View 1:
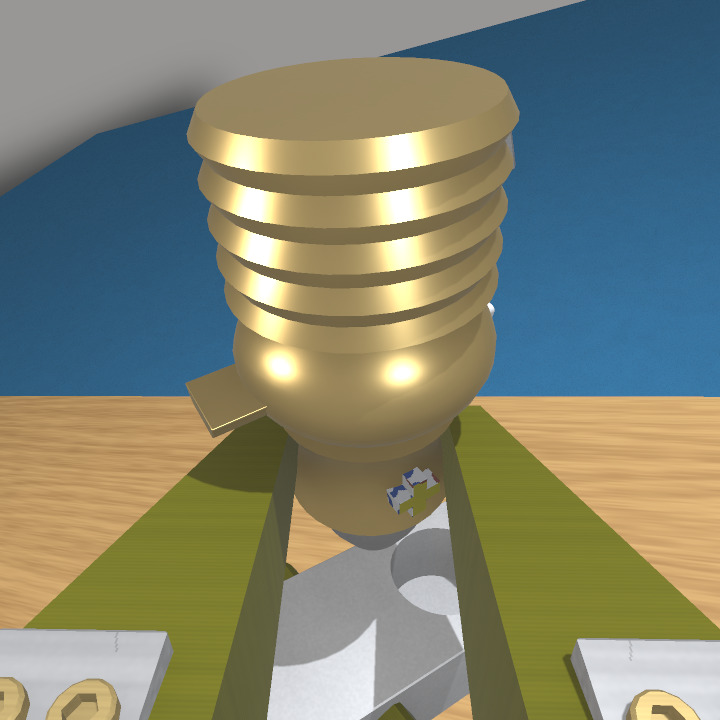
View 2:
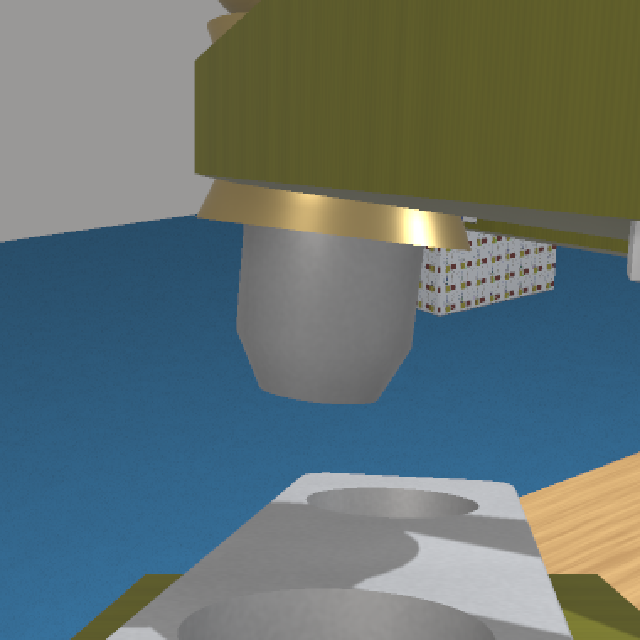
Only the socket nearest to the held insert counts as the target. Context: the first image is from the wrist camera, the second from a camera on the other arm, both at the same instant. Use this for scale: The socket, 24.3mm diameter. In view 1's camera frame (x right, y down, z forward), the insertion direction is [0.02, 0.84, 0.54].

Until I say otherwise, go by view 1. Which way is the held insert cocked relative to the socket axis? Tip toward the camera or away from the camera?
away
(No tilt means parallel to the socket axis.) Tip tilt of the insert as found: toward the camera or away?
As found, the tip is tilted 8° away from the camera.
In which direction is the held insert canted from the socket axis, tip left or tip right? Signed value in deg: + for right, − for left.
1
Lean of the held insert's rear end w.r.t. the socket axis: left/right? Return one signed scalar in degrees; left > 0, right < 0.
1
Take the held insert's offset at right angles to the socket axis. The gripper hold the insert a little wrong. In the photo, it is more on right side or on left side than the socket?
Left side
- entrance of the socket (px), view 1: (441, 568)
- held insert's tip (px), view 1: (373, 521)
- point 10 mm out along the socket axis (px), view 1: (445, 539)
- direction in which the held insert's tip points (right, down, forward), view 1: [0.06, 0.77, 0.64]
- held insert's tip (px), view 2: (318, 392)
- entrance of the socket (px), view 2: (392, 501)
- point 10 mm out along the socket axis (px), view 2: (395, 430)
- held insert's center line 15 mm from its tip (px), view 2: (331, 267)
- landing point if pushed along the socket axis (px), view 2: (315, 515)
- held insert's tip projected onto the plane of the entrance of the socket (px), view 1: (373, 566)
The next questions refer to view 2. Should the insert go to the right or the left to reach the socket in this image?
The right
